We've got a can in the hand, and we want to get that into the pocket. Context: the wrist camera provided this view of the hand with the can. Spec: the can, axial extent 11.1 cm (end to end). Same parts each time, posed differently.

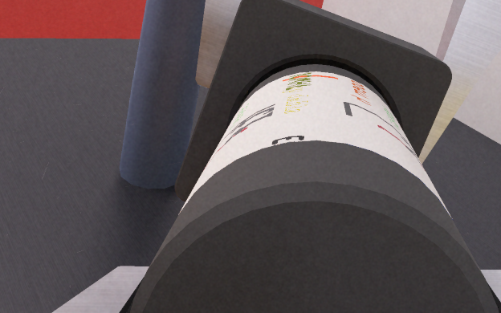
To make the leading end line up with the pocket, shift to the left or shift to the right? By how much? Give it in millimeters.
0.0 mm
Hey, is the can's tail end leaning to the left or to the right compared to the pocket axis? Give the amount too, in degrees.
0°
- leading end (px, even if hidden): (314, 146)
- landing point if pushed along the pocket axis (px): (314, 142)
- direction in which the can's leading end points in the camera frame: [0.02, -0.16, 0.99]

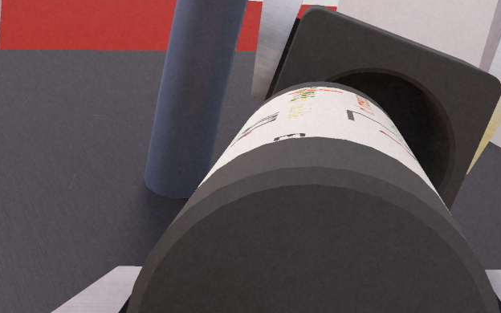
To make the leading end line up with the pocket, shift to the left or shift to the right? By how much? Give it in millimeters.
17.4 mm right
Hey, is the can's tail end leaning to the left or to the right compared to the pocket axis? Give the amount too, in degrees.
0°
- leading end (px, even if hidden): (320, 164)
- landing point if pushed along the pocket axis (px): (319, 152)
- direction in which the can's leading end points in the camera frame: [0.04, -0.10, 0.99]

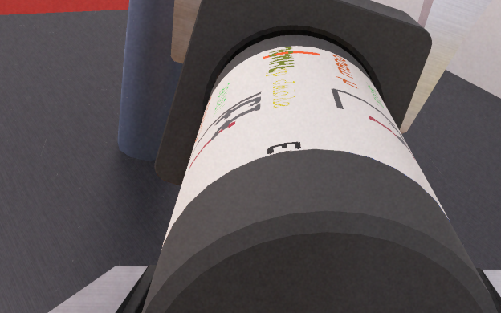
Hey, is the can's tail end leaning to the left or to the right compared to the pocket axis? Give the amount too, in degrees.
4° right
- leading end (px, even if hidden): (293, 116)
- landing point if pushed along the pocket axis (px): (293, 114)
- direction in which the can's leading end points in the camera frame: [-0.05, -0.28, 0.96]
